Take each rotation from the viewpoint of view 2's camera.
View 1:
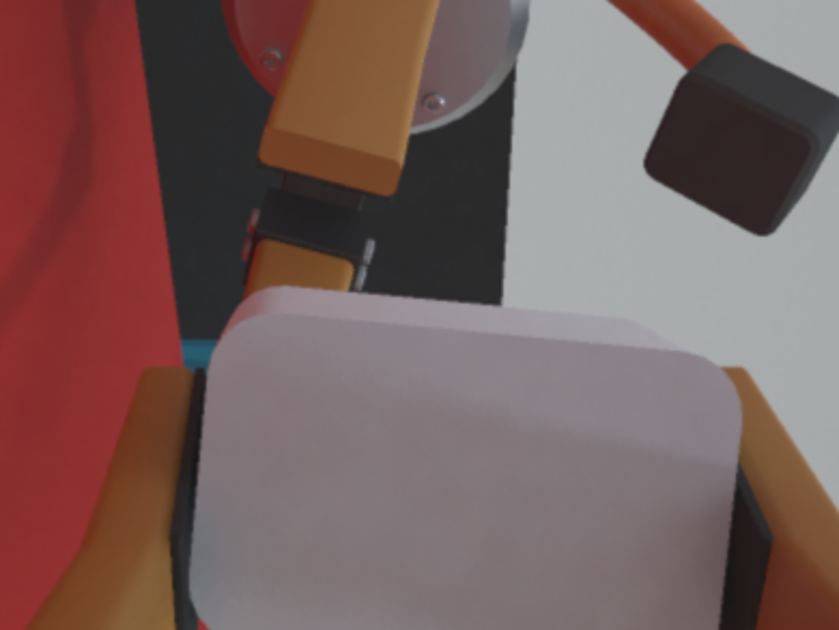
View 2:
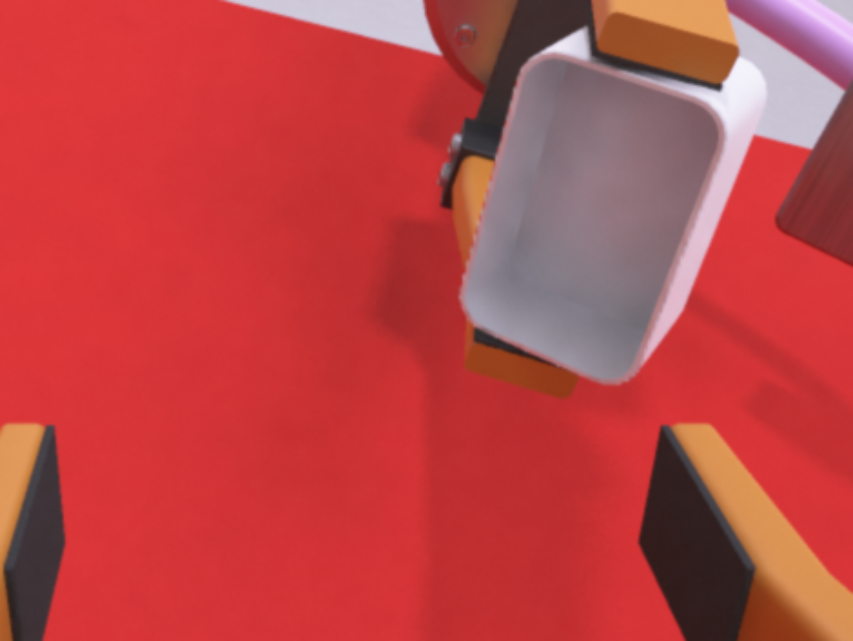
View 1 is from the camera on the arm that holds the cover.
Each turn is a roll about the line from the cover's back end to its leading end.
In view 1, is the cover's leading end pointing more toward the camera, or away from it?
away
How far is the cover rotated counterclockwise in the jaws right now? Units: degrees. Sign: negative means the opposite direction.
5.5
